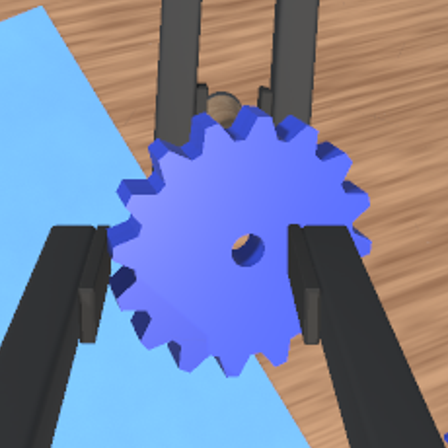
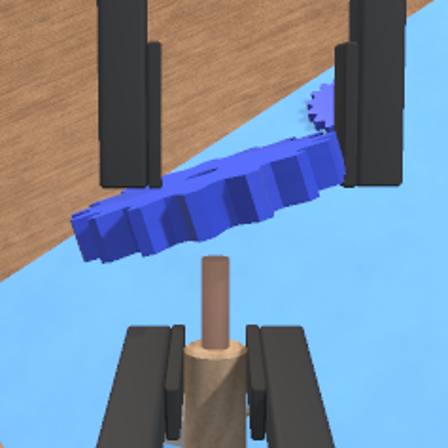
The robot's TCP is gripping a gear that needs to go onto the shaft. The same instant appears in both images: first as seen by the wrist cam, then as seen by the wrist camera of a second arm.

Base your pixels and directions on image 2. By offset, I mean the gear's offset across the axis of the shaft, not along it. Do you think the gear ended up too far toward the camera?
No
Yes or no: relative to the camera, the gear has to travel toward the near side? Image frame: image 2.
Yes
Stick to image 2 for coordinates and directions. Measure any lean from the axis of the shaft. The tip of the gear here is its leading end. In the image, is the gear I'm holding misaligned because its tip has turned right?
Yes
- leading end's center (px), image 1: (233, 233)
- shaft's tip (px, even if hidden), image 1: (232, 207)
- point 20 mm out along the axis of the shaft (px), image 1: (236, 249)
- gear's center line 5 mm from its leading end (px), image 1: (242, 244)
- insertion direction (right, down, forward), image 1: [0.02, -0.19, 0.98]
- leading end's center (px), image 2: (214, 213)
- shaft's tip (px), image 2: (215, 258)
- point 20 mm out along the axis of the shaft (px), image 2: (215, 148)
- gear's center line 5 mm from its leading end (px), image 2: (206, 187)
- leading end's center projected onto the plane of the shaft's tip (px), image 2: (214, 255)
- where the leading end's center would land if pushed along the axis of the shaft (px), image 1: (232, 218)
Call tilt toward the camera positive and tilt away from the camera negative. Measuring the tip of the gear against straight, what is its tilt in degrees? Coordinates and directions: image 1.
+3°
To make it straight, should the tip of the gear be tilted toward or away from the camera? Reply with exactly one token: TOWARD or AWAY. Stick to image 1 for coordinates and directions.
AWAY
